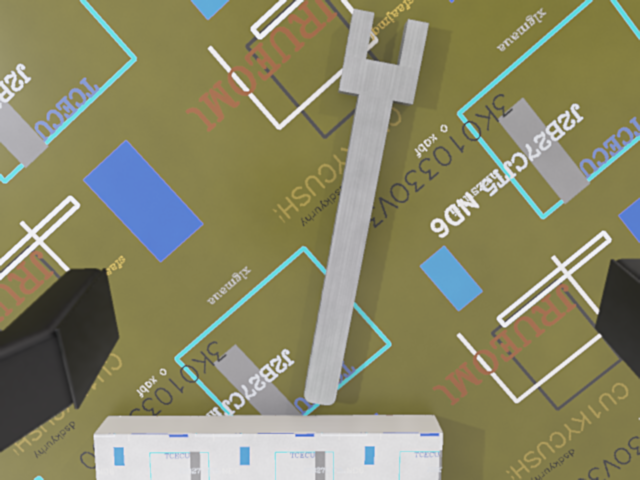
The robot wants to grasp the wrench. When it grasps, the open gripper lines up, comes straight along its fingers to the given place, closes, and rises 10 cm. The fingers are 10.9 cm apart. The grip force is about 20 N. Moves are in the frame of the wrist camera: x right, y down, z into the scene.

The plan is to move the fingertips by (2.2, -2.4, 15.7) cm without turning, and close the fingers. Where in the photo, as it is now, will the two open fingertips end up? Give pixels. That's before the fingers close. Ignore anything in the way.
(273, 220) and (483, 217)

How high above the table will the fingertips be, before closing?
0.9 cm

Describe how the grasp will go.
It's held firmly, and lifts cleanly.

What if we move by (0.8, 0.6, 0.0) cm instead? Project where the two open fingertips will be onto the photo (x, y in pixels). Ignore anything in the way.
(150, 330) and (638, 320)
